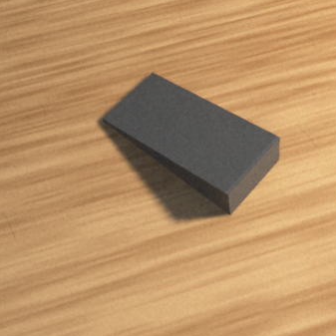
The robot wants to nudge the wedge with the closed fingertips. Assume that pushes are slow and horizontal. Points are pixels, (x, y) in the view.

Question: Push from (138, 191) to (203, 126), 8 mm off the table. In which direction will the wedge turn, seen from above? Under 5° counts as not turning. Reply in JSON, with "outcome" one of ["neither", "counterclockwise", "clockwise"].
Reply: {"outcome": "clockwise"}
